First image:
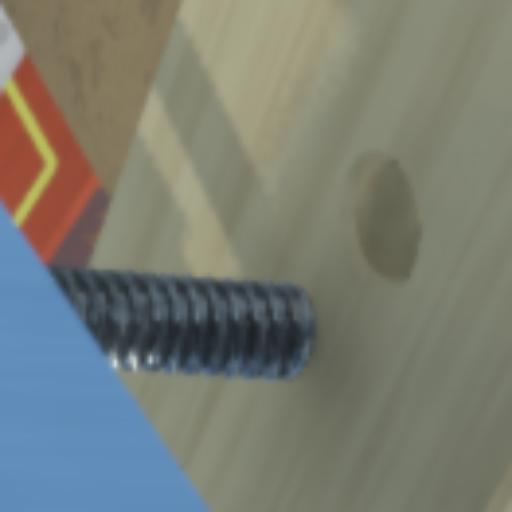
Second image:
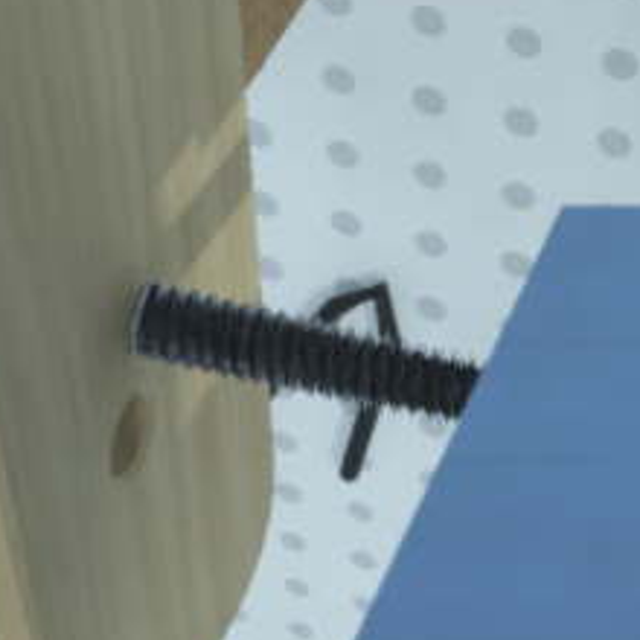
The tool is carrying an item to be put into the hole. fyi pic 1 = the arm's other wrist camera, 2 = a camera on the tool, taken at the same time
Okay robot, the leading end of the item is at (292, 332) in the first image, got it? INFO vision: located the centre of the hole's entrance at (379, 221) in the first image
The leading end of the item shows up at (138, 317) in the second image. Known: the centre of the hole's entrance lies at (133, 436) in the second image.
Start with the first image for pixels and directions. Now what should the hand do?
Tilt the item's rear end 10 degrees toward the bottom of the picture, pivoting on its leading end. Move the item 0.38 cm toward the top of the picture and 0.64 cm nearer to the camera. Then push it straight in.
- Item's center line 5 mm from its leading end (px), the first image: (176, 324)
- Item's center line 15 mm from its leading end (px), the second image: (445, 387)
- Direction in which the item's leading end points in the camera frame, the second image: [-0.97, -0.22, -0.05]
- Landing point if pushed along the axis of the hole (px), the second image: (129, 314)
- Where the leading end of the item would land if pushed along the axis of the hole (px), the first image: (303, 331)
